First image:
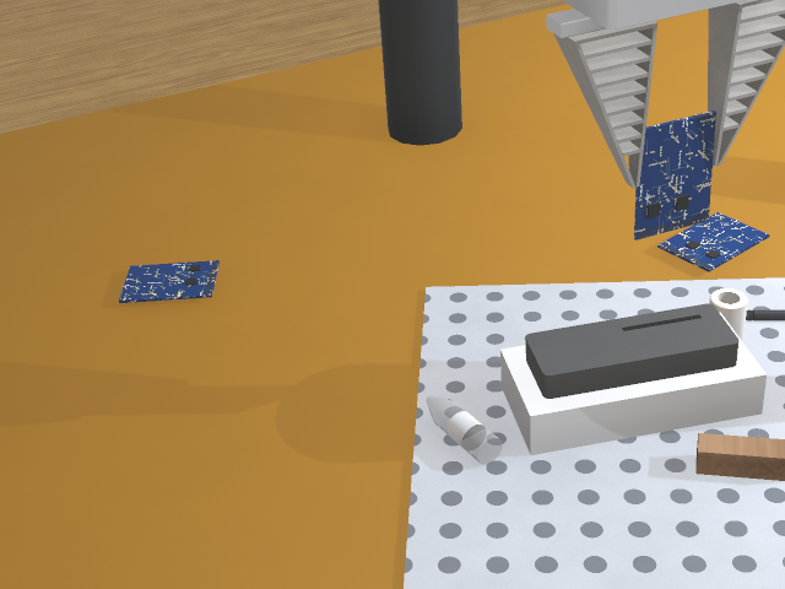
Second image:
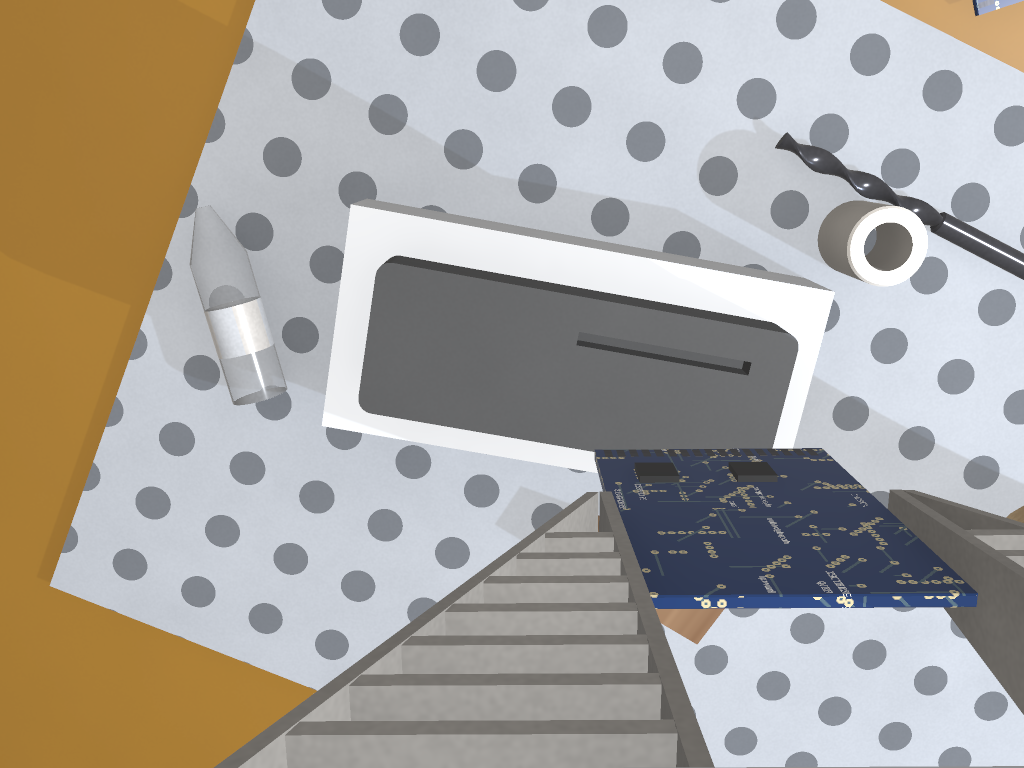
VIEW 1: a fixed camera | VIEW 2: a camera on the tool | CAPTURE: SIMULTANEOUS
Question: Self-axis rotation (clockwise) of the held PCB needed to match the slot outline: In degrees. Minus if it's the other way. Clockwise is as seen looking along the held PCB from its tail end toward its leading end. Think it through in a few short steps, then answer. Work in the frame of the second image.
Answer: Across its leading end, its midline runs from [594, 454] to [821, 452]
Matched to the slot, that would run from [596, 434] to [817, 472]
So it's rolled about 11° anticlockwise
=> +11
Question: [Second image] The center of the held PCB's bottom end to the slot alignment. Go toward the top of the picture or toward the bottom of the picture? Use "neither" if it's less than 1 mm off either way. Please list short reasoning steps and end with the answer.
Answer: Leading end at [707, 453], slot at [664, 353]
Gap along the axis ≈ 52.4 mm
Pushed straight in, it lands at [659, 374]
Its miss has a component of 21.0 px toward the bottom of the picture
Scale that way ≈ 4.55 px/mm
Offset = 21.0 / 4.55 = 4.6 mm
=> up
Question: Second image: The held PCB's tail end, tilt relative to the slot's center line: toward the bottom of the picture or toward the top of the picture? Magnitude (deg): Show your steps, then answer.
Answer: Leading end at [707, 453]
50 mm back along its center line: [800, 594]
If it were straight, that would be at [799, 602]
The difference has a component of 8.5 px toward the top of the picture
At about 8.47 px/mm, that's 8.5 / 8.47 = 1.0 mm
Its tail end leans asin(1.0 / 50) = 1° that way, so its leading end points toward the bottom of the picture
=> 1° up
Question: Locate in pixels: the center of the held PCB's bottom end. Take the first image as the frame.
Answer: [671, 229]
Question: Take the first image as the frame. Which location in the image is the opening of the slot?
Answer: [661, 322]
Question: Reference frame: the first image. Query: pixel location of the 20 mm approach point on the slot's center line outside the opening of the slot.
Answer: [663, 286]
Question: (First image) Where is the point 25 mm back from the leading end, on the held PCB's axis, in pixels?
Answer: [674, 178]
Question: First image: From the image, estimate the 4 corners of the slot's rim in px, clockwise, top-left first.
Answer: [621, 327], [699, 314], [701, 318], [623, 331]
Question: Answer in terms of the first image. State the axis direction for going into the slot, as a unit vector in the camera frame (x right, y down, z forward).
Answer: [0.07, 0.83, 0.55]
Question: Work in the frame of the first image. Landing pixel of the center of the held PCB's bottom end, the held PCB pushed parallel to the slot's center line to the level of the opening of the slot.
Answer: [665, 328]
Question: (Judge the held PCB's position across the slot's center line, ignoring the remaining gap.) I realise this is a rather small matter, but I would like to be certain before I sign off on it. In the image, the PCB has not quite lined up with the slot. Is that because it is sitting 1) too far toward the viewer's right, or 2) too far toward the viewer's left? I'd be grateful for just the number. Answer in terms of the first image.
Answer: 1
